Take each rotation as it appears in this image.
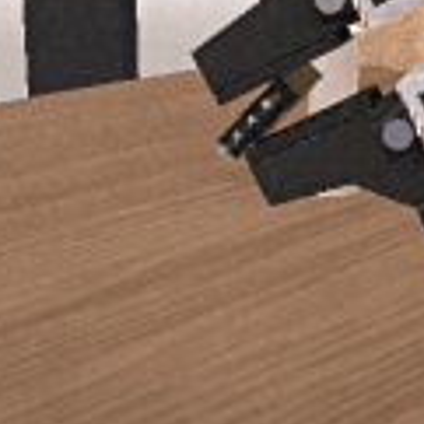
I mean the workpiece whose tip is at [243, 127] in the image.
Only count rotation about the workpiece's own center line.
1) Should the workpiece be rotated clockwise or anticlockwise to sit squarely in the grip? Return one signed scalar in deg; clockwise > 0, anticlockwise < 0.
19

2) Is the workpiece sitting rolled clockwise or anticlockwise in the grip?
anticlockwise
